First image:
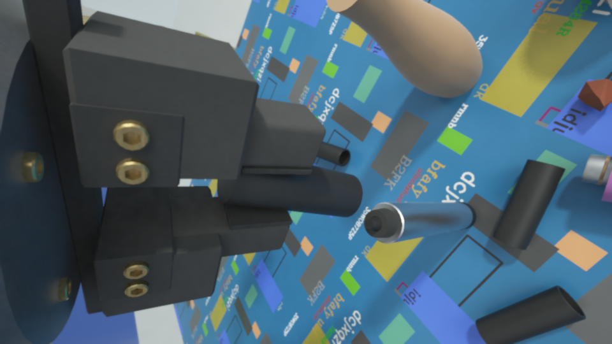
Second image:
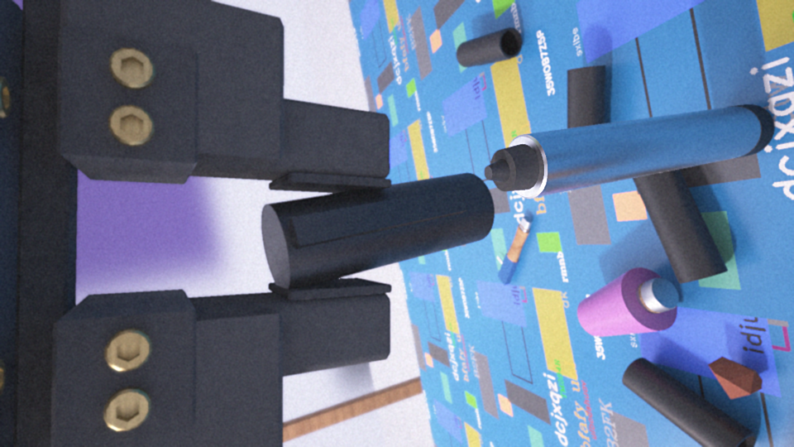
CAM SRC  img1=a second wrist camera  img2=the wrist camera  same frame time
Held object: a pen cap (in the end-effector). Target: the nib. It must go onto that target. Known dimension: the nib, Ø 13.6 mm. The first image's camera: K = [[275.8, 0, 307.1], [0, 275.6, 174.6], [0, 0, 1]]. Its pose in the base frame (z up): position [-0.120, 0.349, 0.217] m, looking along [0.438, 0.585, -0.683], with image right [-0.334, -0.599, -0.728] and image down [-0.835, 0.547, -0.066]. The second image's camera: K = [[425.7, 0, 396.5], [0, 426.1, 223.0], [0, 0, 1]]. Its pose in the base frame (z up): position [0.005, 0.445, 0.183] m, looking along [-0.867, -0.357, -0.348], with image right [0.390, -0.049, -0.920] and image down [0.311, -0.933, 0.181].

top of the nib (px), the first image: x=369, y=224
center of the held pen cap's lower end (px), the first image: x=346, y=195
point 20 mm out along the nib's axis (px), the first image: x=338, y=227
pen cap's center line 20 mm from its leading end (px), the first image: x=307, y=188
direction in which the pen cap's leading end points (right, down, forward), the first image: [0.80, 0.17, 0.57]
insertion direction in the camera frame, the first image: [0.73, 0.07, 0.68]
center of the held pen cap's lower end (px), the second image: x=470, y=207
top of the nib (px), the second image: x=488, y=173
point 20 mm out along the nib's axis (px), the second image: x=424, y=183
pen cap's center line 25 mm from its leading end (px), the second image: x=385, y=225
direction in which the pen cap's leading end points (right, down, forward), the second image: [0.85, -0.18, 0.50]
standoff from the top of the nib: 12.9 mm
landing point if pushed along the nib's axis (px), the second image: x=512, y=199
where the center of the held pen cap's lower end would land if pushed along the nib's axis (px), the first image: x=365, y=196
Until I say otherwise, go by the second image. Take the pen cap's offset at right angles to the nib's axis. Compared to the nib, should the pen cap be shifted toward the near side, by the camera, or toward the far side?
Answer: Toward the far side, 9.2 mm.
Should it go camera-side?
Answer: No.
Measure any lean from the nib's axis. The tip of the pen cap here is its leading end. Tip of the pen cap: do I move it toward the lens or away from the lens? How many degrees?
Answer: Toward the lens, 9.9°
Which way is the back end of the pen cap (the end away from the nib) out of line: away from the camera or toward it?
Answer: Toward it
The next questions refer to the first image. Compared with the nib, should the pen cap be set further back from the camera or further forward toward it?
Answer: Further forward
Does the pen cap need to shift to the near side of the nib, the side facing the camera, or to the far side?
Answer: near
